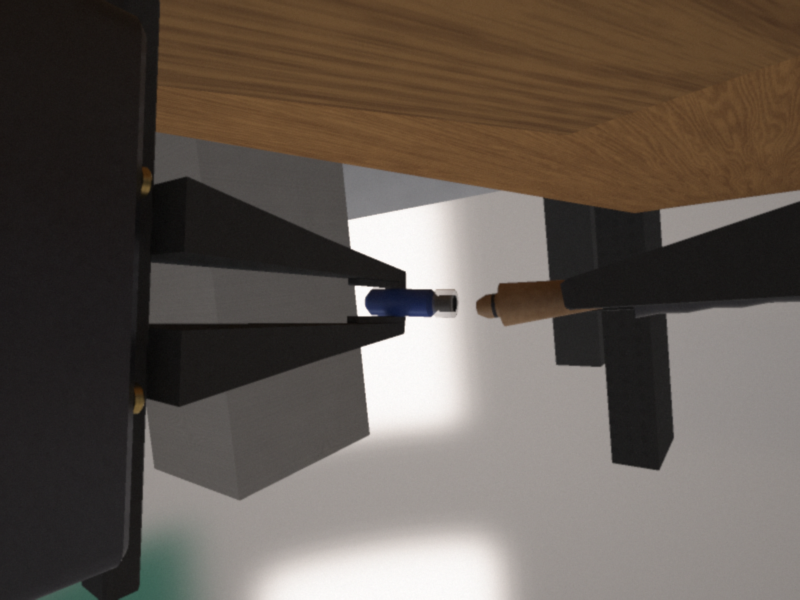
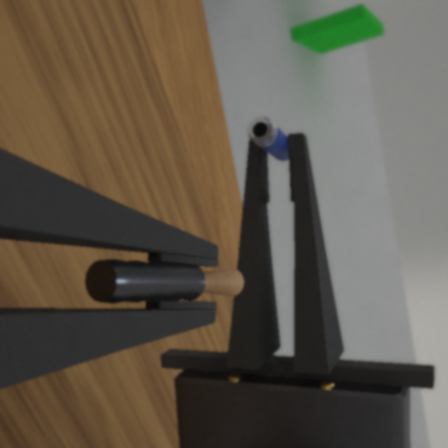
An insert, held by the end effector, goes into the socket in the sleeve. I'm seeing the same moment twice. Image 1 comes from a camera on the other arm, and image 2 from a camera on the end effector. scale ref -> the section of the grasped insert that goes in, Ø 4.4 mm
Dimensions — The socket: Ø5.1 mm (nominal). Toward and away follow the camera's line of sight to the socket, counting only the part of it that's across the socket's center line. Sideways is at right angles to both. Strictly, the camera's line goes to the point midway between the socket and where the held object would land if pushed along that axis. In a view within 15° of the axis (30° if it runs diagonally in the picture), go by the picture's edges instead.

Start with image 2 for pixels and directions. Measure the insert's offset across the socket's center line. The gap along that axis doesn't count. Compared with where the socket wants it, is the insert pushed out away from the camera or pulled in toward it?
Pulled in

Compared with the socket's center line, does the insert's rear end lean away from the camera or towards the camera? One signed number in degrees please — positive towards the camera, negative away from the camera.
-6

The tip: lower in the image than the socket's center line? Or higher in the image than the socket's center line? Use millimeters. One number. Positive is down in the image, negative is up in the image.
+44
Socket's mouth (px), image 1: (454, 303)
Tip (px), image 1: (478, 307)
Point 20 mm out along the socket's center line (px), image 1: (523, 305)
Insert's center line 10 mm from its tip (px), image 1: (533, 301)
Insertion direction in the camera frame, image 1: [-0.92, -0.02, 0.40]
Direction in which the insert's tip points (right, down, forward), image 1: [-0.90, 0.12, 0.42]
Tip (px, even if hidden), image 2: (239, 282)
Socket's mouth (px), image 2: (259, 129)
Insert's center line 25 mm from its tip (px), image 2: (190, 281)
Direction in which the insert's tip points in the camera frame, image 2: [0.53, 0.01, 0.85]
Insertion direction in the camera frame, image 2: [0.41, 0.03, 0.91]
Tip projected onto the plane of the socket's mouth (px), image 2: (261, 284)
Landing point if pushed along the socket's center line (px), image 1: (381, 305)

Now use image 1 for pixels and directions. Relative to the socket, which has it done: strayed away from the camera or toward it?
toward

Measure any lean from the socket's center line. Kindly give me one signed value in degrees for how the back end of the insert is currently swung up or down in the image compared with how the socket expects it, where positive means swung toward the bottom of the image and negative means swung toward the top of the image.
-8°
